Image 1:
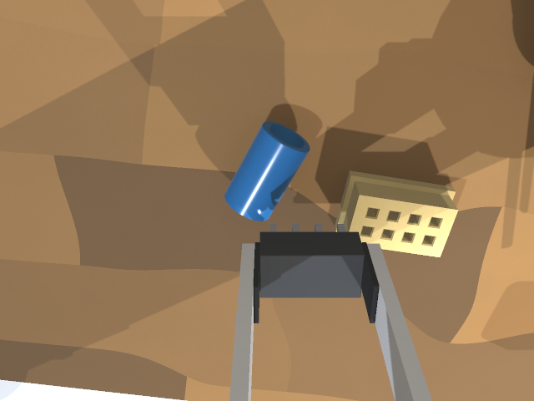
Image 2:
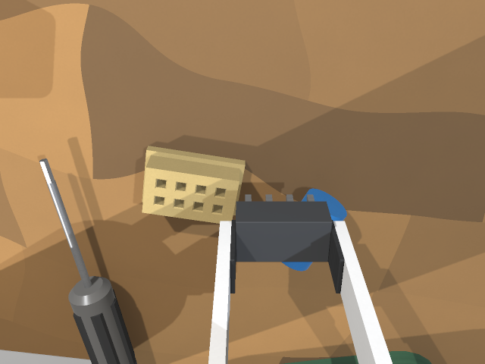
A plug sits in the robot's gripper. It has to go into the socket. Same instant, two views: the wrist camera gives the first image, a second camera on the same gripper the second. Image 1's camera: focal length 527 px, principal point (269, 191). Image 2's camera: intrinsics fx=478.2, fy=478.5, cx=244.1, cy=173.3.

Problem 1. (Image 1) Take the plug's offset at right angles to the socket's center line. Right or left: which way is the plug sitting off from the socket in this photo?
left

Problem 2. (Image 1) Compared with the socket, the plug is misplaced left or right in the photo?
Left

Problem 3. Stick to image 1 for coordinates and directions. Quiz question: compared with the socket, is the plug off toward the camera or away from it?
Toward it

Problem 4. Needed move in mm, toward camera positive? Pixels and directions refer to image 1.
-10.5 mm

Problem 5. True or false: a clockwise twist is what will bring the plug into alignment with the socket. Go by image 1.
True
